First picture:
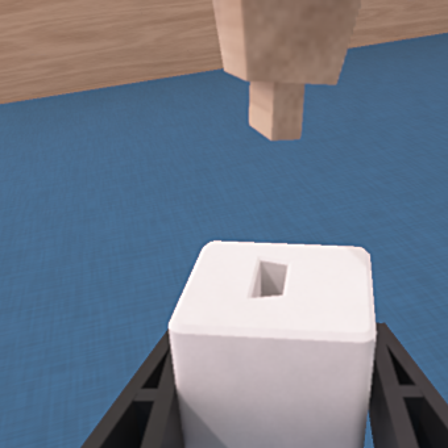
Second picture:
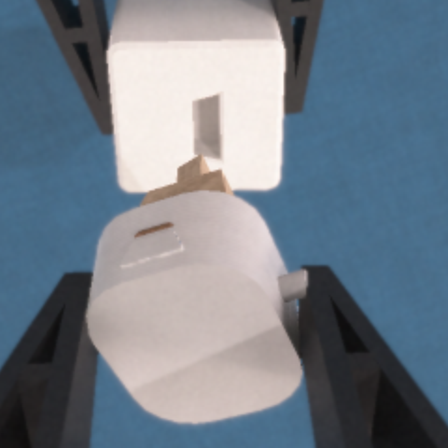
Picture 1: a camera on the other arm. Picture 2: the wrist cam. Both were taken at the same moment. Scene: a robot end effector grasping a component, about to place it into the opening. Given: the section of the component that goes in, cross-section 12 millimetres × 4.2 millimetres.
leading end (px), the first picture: (274, 132)
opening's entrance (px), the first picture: (270, 276)
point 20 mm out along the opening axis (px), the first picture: (268, 151)
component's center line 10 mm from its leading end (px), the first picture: (278, 50)
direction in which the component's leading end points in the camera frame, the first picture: [-0.06, 0.89, 0.45]
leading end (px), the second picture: (203, 186)
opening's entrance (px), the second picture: (206, 129)
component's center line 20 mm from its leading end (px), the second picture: (200, 279)
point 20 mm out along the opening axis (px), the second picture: (210, 188)
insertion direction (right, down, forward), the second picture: [-0.05, -0.59, 0.80]
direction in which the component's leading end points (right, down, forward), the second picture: [0.00, -0.69, 0.73]
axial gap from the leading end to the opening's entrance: 23.3 mm
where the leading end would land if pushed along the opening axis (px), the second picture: (200, 117)
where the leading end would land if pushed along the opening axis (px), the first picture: (275, 284)
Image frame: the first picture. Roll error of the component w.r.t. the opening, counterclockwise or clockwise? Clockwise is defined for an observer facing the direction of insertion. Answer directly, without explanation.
counterclockwise
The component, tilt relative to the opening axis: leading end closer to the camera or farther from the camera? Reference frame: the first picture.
closer
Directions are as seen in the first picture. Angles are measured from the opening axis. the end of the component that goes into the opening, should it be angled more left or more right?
right
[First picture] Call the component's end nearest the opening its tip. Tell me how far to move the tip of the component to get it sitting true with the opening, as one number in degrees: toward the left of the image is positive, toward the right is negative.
-4°
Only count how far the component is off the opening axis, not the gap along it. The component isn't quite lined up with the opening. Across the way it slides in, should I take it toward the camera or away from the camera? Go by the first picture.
away
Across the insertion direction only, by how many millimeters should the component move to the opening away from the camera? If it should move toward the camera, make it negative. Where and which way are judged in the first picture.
+2.4 mm
